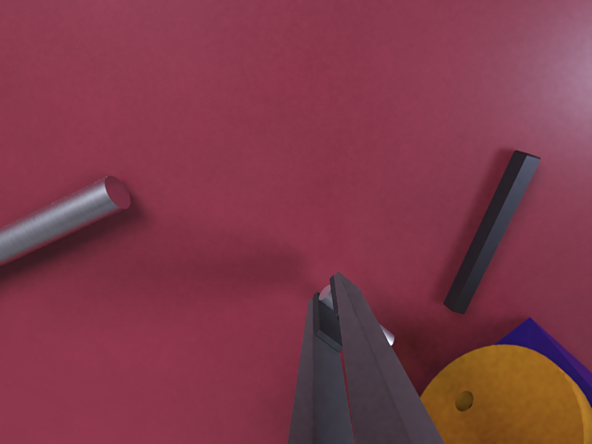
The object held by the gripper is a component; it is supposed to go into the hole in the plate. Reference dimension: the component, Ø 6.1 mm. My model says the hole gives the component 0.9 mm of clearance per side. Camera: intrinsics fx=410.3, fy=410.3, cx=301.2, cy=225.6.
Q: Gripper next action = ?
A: It's lined up and straight, so guide it straight in.
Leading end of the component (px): [387, 341]
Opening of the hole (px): [464, 400]
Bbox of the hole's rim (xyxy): [455, 390, 473, 411]
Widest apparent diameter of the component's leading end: 18 px
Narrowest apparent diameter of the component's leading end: 10 px
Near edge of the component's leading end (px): [391, 344]
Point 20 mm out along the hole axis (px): [426, 371]
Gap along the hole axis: 39.7 mm
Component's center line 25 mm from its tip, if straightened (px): [334, 299]
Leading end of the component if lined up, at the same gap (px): [387, 340]
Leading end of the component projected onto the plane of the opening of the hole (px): [464, 402]
